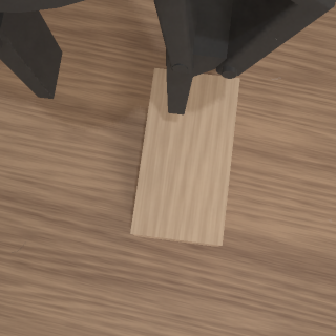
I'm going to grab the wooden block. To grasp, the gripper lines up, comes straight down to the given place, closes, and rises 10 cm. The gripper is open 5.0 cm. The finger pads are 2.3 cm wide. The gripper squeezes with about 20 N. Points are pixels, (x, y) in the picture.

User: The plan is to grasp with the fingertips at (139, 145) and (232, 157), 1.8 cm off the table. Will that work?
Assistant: Yes
